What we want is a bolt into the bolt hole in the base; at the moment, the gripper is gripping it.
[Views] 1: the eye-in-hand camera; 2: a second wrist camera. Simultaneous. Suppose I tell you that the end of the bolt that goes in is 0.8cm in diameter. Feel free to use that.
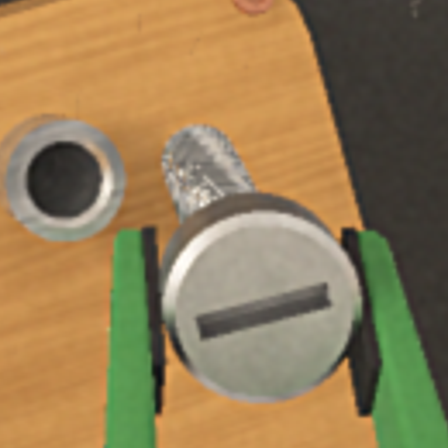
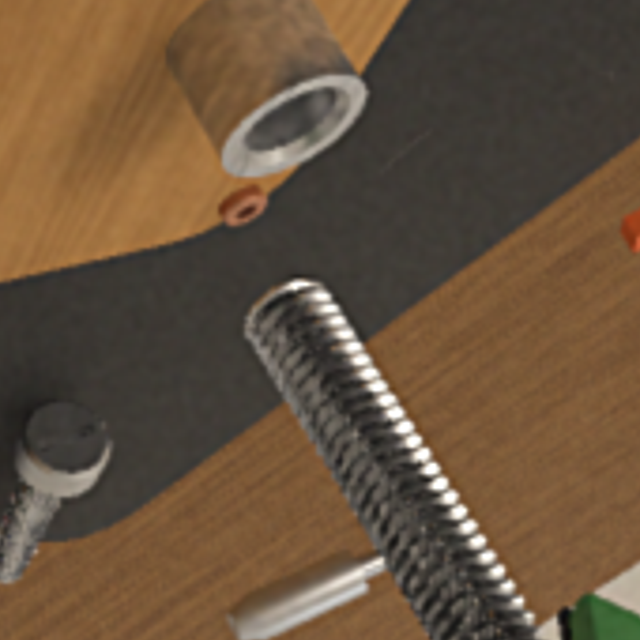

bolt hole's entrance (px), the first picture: [65, 180]
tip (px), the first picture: [198, 159]
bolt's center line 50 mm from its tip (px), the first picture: [261, 305]
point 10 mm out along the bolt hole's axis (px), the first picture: [82, 189]
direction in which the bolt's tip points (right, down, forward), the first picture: [0.01, -0.12, 0.99]
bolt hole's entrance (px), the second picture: [294, 127]
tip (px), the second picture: [284, 308]
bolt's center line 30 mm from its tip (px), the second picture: [454, 585]
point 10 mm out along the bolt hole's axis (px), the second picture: [351, 224]
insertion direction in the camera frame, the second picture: [-0.45, -0.83, 0.32]
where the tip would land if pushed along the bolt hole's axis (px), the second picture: [233, 217]
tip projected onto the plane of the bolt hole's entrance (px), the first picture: [175, 152]
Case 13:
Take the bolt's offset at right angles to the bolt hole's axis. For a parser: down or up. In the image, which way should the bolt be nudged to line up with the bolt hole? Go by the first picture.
down
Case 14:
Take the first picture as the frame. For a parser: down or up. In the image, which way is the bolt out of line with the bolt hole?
up
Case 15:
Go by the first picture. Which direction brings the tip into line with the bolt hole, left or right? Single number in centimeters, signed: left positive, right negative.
1.2
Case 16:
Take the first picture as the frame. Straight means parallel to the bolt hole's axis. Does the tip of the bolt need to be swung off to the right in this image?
No.
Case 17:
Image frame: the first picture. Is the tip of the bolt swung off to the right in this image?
Yes.
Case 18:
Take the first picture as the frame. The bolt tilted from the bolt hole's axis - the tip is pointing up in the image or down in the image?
up
